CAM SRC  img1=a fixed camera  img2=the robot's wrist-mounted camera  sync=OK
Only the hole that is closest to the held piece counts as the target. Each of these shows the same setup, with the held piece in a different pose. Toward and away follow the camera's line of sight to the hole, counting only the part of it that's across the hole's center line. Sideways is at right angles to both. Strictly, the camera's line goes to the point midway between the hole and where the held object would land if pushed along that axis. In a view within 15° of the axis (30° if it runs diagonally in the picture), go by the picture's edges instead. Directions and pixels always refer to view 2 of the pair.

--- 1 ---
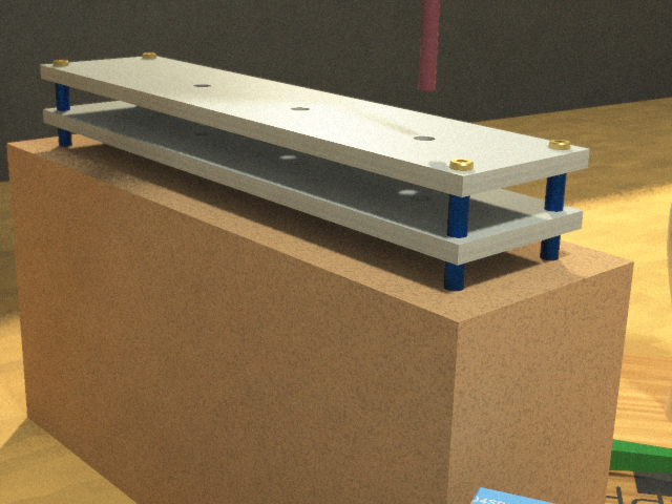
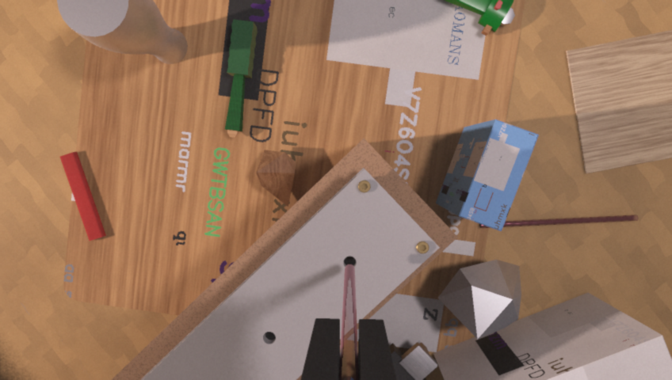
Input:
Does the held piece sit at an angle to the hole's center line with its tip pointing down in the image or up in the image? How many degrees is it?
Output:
0°
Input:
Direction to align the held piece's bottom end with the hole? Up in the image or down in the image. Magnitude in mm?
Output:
0.0 mm
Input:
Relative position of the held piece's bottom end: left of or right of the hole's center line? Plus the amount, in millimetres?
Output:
0.0 mm
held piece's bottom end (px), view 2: [349, 269]
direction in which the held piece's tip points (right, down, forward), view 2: [0.03, -0.07, 1.00]
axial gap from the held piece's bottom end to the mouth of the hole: 13.0 mm

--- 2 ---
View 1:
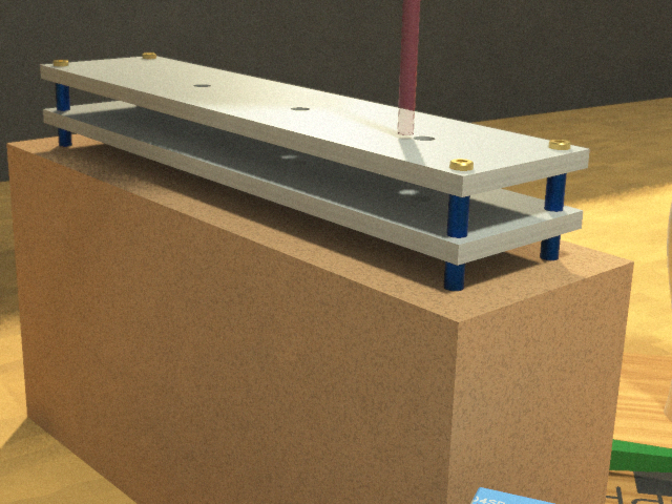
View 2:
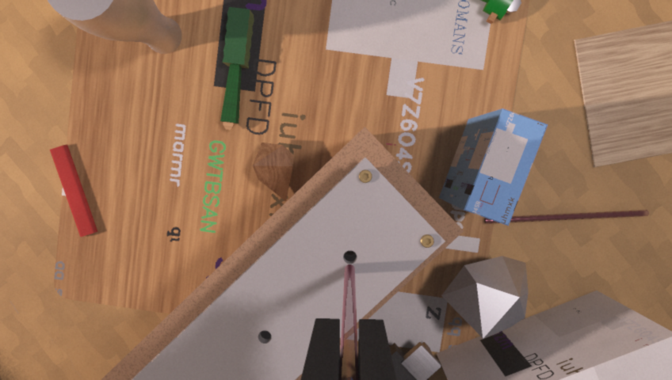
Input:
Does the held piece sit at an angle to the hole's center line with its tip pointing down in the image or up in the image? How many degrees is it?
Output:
0°
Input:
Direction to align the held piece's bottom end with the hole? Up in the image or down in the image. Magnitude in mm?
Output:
5.0 mm up
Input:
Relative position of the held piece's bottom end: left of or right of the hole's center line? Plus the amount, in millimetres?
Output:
0.1 mm left
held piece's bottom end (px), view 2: [349, 269]
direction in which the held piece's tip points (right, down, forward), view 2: [0.03, -0.07, 1.00]
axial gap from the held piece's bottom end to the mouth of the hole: 1.1 mm

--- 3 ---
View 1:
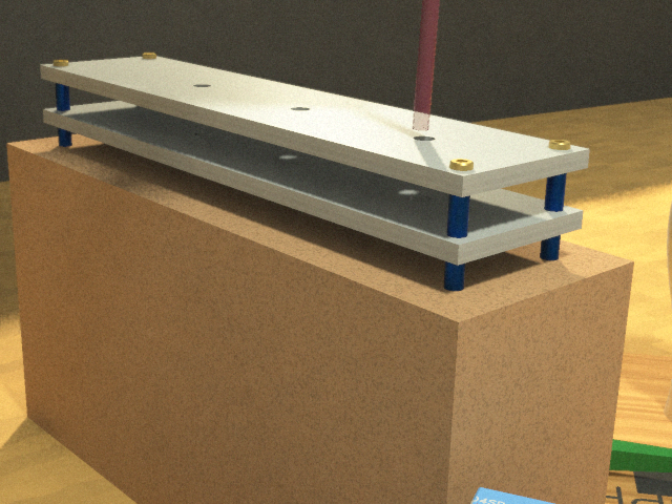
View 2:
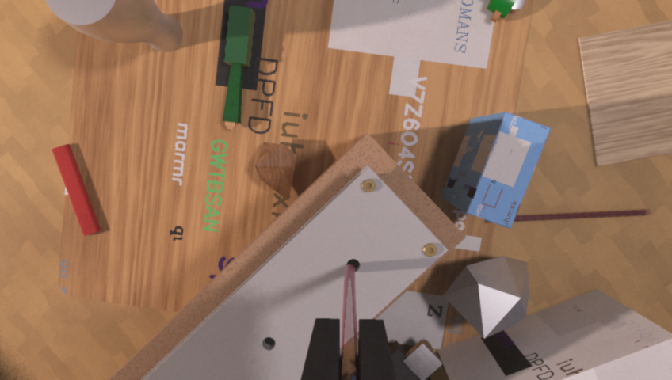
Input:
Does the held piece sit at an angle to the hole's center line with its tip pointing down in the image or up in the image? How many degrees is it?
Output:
2° down
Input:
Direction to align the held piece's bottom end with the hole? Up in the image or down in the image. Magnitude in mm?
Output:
1.0 mm up
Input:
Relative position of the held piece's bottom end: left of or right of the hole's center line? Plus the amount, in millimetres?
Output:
1.5 mm left
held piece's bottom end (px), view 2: [349, 269]
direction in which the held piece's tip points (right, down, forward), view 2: [0.03, -0.07, 1.00]
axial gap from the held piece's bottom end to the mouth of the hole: 2.2 mm

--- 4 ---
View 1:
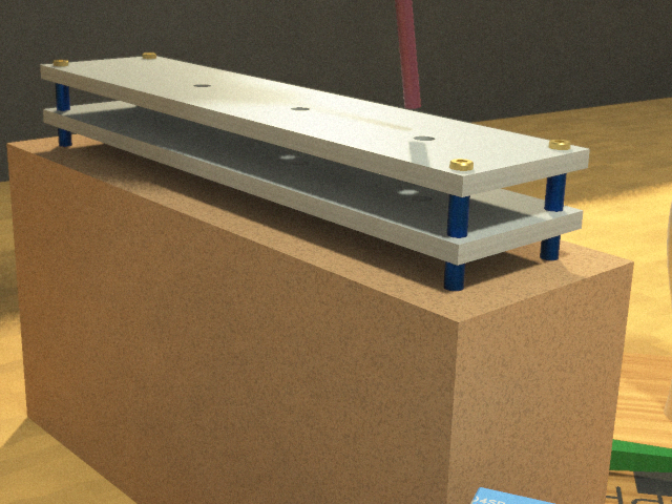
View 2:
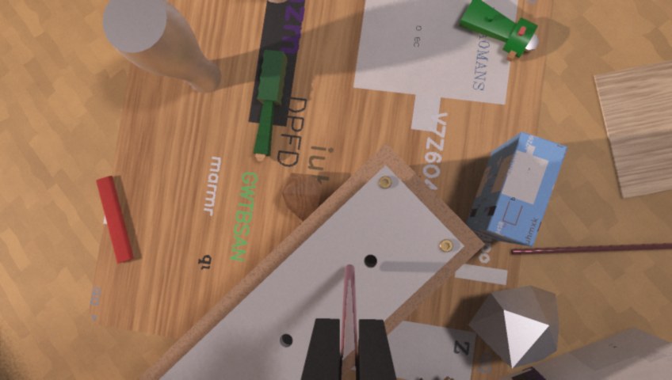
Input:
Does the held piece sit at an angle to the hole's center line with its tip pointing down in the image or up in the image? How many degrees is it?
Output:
8° up
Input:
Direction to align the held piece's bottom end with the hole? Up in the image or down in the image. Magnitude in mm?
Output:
3.0 mm up
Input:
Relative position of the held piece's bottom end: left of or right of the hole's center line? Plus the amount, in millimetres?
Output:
8.6 mm left
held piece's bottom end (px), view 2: [349, 269]
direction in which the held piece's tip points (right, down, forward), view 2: [0.03, -0.07, 1.00]
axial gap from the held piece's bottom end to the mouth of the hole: 6.8 mm

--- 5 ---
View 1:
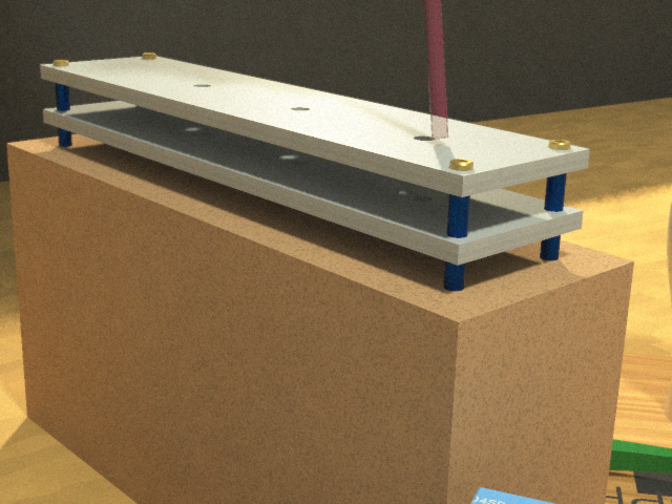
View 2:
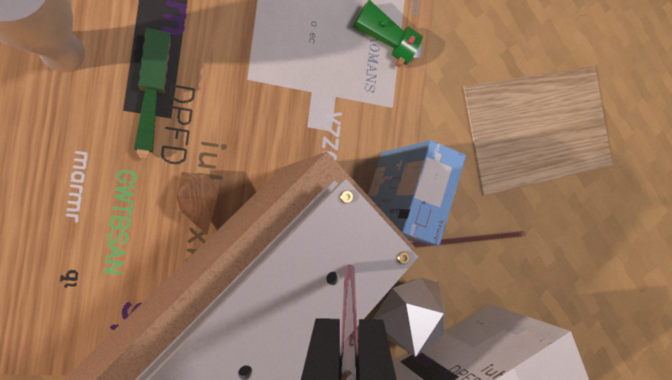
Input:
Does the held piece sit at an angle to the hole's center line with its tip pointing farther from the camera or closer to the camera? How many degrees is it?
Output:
15° farther
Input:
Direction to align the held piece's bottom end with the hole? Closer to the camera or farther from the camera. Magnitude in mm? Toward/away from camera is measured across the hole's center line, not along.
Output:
4.6 mm closer
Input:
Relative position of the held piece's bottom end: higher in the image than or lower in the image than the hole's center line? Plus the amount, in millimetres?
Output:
6.5 mm higher
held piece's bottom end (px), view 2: [349, 269]
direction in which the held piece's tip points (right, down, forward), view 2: [0.03, -0.07, 1.00]
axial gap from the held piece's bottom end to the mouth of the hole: 1.8 mm
